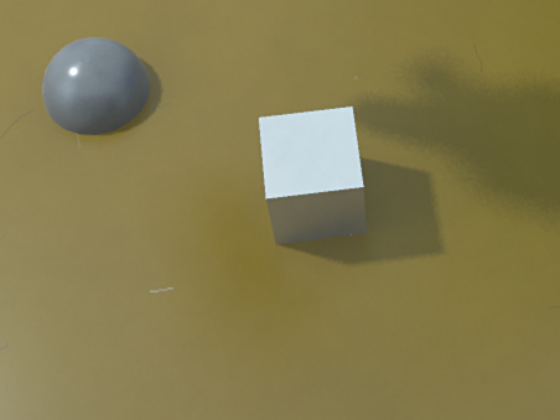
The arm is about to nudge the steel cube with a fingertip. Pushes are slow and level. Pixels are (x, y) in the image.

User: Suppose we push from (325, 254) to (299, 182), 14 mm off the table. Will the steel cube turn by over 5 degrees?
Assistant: Yes.
